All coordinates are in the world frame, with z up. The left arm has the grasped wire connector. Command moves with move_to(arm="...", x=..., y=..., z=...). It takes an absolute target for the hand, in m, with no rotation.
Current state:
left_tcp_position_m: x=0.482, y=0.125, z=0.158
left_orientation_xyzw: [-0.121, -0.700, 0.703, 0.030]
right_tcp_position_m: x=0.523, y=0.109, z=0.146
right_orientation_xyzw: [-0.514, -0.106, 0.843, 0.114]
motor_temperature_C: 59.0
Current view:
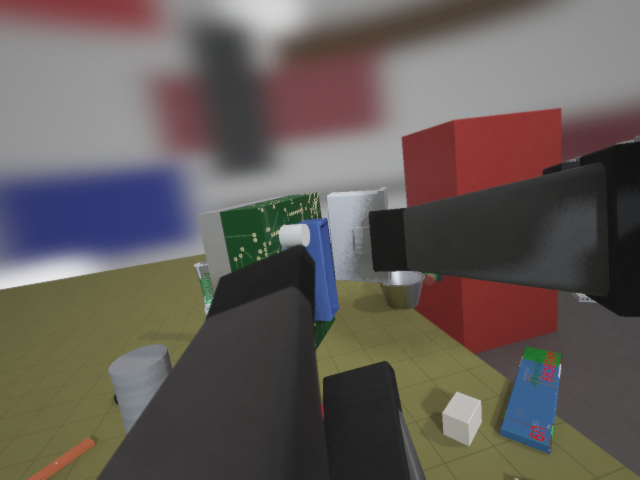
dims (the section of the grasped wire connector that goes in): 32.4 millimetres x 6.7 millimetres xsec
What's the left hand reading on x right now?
0.482
